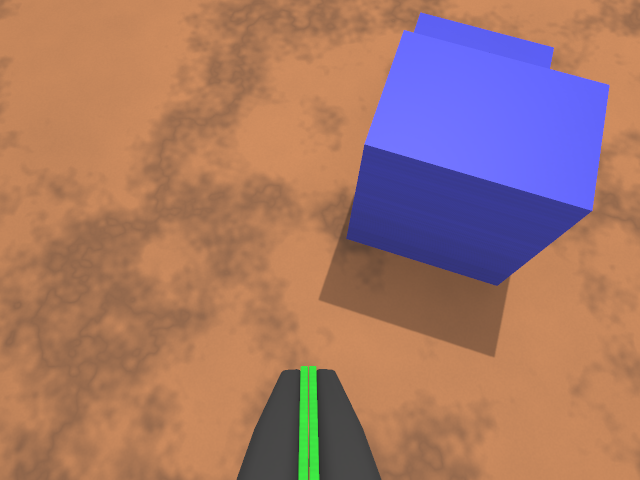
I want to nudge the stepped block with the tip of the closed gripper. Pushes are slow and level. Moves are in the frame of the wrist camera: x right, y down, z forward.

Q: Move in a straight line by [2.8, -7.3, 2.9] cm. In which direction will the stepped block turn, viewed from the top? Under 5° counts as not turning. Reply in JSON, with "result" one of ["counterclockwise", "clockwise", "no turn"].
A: {"result": "clockwise"}
